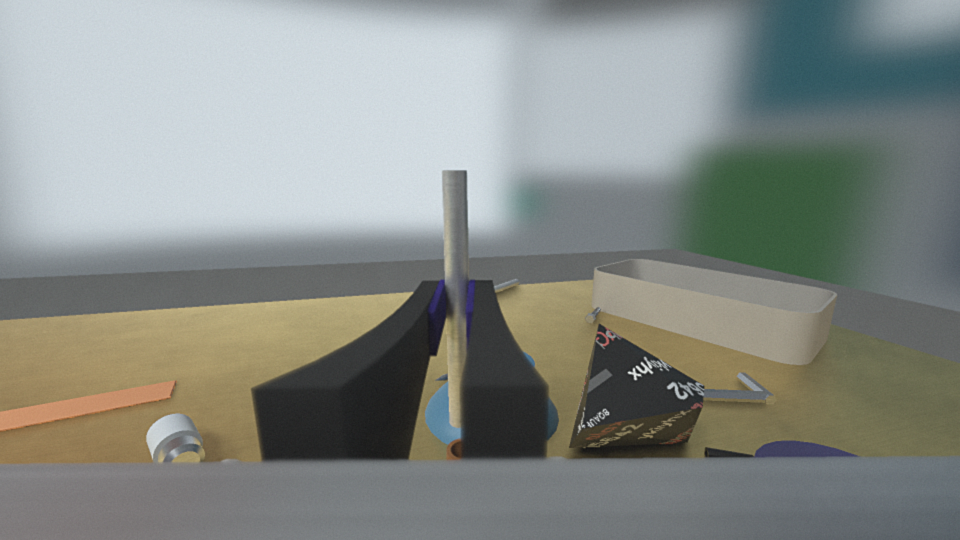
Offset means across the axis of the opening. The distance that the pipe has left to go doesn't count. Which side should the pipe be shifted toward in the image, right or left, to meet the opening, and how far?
Right, 1.6 mm
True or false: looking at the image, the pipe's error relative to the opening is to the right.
False
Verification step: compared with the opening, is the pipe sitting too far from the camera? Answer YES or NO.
YES
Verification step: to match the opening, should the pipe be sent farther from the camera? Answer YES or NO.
NO
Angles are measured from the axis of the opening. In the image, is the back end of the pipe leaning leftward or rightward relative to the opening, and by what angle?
Leftward, 1.7°
